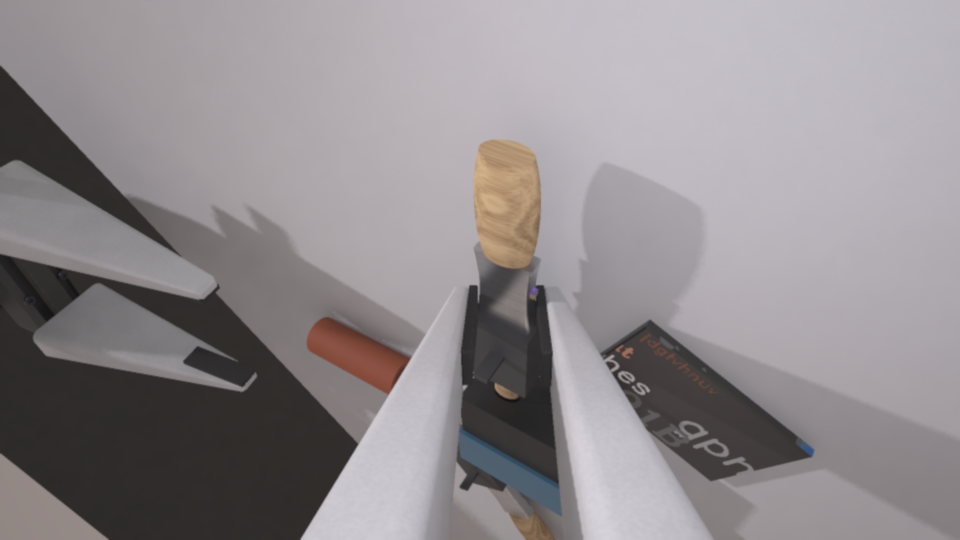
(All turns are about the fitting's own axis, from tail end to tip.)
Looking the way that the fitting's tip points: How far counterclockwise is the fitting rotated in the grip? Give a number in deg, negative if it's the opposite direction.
-30.3
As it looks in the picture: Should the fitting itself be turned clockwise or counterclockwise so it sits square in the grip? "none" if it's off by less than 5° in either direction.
Counterclockwise
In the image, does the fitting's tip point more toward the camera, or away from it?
Away
